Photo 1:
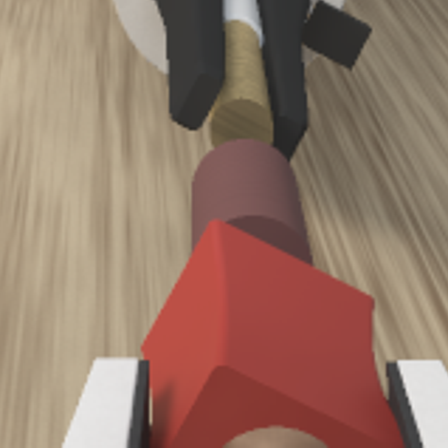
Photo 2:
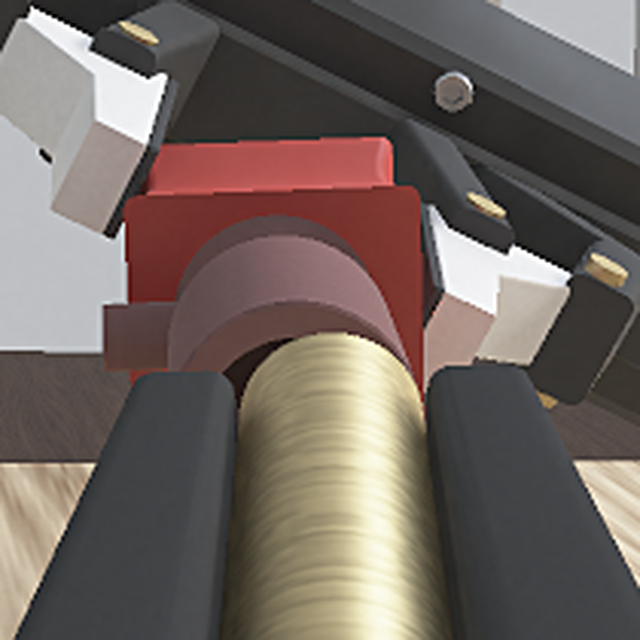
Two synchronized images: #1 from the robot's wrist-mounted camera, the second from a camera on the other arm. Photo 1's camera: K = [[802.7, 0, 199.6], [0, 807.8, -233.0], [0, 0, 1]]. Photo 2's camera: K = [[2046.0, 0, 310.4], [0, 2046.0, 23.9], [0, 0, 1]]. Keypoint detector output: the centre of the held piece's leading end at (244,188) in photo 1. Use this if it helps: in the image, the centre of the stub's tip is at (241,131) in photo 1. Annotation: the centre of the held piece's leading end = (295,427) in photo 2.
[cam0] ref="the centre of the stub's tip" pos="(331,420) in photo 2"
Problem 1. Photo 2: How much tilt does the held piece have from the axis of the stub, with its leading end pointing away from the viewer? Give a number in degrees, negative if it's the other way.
-4

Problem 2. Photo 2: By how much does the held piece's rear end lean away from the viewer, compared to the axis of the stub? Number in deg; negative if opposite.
4

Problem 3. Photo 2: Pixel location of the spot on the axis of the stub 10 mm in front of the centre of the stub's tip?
(330,367)

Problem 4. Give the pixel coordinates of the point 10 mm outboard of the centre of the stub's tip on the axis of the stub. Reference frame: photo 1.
(243,155)

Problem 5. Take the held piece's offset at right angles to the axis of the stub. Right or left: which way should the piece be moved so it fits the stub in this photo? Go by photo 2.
right

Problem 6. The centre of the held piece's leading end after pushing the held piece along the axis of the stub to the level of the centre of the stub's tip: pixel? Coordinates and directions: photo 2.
(293,488)

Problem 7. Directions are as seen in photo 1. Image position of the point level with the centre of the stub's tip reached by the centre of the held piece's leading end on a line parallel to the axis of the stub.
(242,160)

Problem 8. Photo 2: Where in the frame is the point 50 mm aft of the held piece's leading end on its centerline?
(267,264)

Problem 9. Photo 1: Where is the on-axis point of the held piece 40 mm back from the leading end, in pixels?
(262,378)

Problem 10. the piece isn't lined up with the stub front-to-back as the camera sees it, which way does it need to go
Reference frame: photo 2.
forward, toward the camera

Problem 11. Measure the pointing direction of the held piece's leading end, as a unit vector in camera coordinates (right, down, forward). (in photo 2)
[0.06, 0.12, -0.99]

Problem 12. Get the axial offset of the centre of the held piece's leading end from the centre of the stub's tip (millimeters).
10.7 mm

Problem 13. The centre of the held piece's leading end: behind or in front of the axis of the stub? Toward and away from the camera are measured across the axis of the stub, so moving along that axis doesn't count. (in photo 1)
Behind

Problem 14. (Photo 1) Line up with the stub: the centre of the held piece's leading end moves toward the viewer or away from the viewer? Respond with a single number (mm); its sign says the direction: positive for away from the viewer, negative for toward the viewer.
-5.4
